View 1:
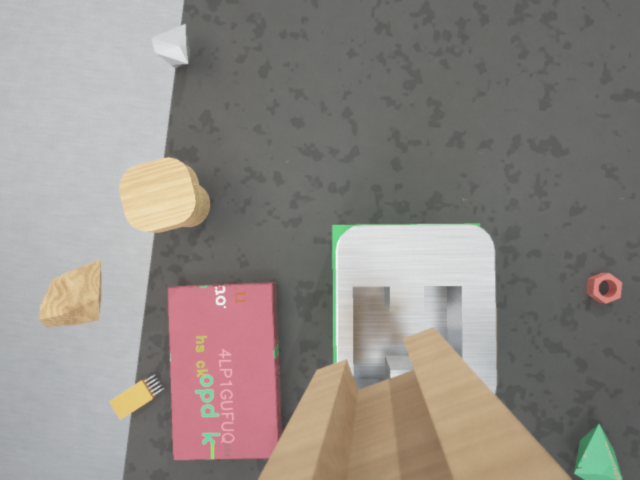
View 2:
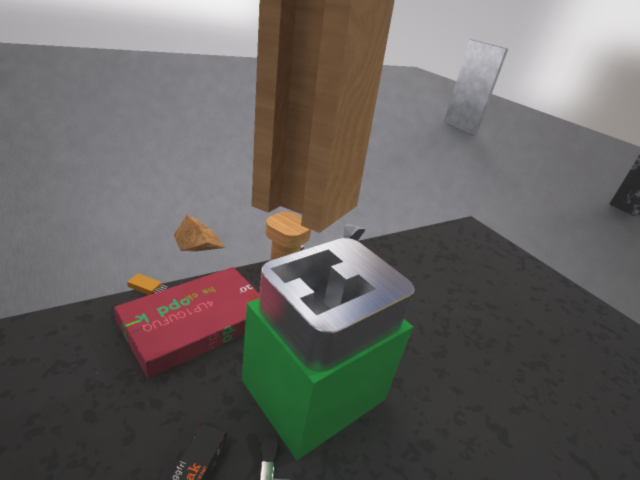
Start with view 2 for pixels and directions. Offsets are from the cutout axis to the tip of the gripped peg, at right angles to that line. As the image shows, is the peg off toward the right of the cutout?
No

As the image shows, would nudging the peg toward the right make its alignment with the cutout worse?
No

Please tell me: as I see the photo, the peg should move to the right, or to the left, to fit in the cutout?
To the right

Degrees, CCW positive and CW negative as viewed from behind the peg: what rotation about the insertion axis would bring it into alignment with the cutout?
-21°

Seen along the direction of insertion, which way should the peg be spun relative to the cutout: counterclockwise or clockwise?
It should be spun clockwise.

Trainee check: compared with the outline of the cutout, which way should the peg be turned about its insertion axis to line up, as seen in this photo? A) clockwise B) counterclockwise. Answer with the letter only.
A

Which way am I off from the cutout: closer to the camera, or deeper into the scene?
Closer to the camera.

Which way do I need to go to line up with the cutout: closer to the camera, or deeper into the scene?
Deeper into the scene.

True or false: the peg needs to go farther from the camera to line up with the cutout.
True

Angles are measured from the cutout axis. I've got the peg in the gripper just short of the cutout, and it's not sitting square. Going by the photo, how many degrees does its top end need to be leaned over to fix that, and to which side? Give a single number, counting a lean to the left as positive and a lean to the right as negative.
-2°

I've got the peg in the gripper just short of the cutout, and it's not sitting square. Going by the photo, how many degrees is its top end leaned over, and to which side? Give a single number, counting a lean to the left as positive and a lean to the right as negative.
2°

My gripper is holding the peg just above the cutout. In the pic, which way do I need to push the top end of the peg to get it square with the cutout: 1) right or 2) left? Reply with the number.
1

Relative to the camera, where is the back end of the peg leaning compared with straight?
Away from the camera
